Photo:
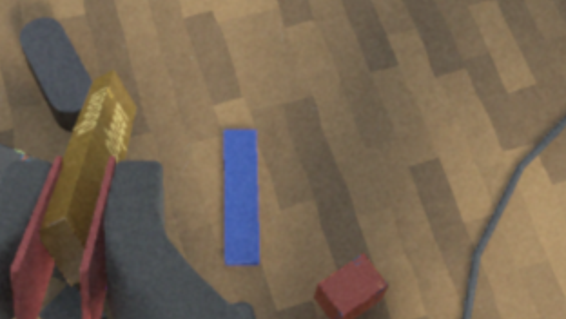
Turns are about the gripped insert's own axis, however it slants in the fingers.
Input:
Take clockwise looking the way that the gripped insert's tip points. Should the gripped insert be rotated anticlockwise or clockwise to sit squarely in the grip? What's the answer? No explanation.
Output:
Clockwise
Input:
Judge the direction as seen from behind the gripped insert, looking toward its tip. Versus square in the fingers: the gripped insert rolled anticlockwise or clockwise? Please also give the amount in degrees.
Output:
Anticlockwise, 28.0°
